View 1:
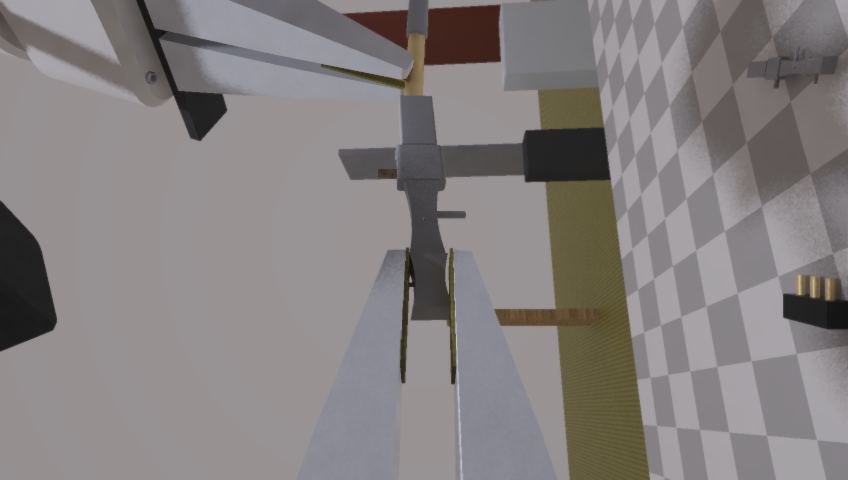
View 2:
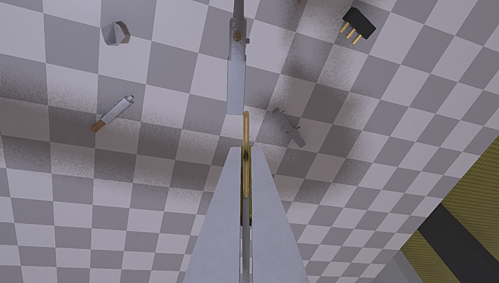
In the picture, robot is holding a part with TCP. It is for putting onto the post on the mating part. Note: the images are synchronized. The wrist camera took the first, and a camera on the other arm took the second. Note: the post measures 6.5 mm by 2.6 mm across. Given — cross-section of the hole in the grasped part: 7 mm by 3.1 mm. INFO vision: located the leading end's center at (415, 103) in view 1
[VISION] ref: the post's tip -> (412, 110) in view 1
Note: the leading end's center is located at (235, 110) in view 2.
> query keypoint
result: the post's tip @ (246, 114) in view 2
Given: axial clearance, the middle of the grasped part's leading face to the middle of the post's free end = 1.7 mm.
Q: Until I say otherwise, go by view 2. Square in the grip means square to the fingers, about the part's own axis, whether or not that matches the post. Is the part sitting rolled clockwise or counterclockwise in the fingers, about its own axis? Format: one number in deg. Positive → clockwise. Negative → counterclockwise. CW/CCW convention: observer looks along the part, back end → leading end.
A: 5
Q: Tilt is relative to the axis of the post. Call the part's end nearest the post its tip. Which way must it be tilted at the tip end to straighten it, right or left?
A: right
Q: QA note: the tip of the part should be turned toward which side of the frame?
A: Right
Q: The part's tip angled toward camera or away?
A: toward
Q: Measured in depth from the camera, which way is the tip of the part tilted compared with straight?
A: Toward the camera
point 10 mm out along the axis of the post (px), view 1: (411, 130)
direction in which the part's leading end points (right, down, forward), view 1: [-0.06, -0.84, 0.54]
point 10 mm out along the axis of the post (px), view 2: (246, 91)
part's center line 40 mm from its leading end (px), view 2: (239, 3)
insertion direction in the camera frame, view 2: [0.00, 0.84, 0.55]
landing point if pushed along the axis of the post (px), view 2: (235, 113)
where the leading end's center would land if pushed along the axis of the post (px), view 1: (415, 99)
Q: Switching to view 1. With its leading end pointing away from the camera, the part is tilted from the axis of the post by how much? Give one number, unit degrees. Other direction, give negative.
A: -3
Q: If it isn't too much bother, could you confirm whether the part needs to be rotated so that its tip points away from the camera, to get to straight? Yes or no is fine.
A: Yes
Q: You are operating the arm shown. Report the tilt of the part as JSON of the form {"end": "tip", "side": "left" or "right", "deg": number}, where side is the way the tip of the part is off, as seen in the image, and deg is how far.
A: {"end": "tip", "side": "left", "deg": 5}
